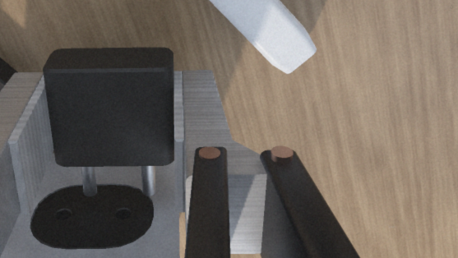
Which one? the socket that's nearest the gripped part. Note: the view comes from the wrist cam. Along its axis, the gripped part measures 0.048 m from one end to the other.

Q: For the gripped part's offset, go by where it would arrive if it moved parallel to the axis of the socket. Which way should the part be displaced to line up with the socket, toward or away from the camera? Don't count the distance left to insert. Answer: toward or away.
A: toward
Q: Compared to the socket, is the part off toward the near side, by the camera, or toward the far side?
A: Toward the far side, 5 mm.
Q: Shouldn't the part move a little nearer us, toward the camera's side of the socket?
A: Yes
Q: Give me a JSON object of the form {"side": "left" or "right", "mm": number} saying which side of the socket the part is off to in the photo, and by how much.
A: {"side": "right", "mm": 9}
